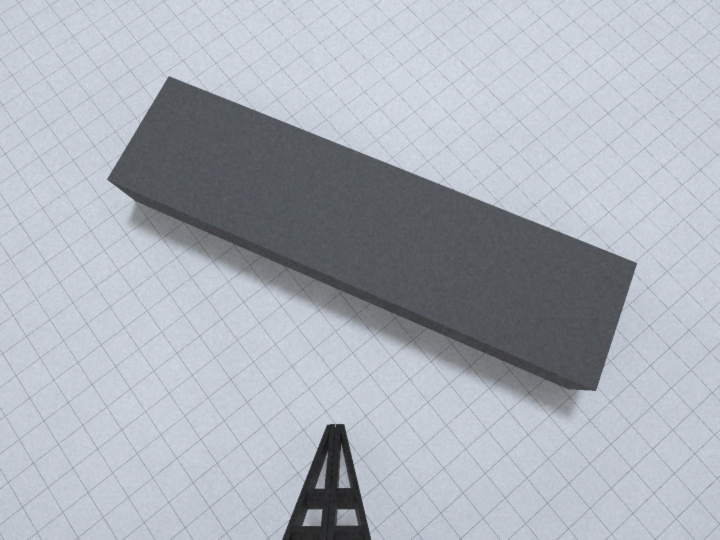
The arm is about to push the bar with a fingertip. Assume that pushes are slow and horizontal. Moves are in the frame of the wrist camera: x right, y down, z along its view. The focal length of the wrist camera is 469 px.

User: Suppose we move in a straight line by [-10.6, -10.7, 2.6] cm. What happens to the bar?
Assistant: It slides along with almost no turn.

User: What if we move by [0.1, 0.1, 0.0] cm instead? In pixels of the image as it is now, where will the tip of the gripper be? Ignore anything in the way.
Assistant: [339, 435]

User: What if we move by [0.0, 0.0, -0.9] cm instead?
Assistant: [334, 441]

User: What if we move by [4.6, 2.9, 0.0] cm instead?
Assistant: [481, 521]
